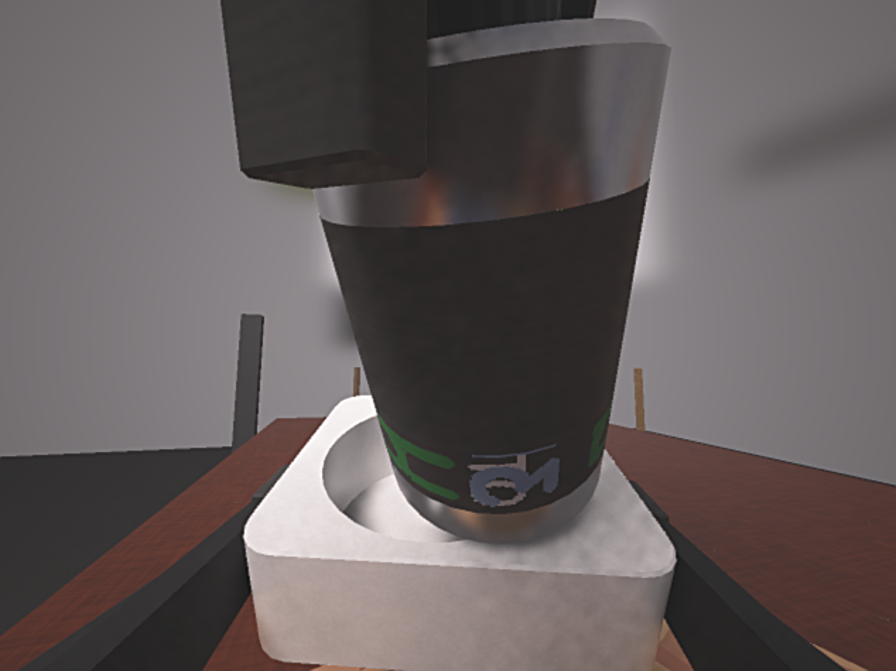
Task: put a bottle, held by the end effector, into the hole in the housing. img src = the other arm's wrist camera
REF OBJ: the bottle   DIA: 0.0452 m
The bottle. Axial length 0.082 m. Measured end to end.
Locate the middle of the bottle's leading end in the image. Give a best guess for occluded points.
(491, 446)
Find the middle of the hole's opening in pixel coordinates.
(435, 453)
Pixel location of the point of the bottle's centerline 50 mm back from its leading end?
(476, 224)
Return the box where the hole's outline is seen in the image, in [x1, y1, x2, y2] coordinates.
[322, 405, 546, 542]
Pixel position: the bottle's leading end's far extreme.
(485, 388)
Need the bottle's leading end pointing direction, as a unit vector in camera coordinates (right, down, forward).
[0.12, 0.86, 0.50]
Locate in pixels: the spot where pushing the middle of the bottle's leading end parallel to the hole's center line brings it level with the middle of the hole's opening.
(490, 473)
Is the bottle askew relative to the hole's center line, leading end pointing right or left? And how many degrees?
Right, 6°
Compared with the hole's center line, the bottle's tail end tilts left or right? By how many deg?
Left, 6°
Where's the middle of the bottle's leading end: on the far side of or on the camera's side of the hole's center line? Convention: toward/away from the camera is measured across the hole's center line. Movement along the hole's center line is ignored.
Camera's side
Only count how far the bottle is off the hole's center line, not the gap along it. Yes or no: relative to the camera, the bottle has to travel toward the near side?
No
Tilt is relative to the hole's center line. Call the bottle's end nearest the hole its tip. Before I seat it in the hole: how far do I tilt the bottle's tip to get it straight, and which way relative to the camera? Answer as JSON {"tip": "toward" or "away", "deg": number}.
{"tip": "toward", "deg": 17}
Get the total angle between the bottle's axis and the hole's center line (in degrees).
18°
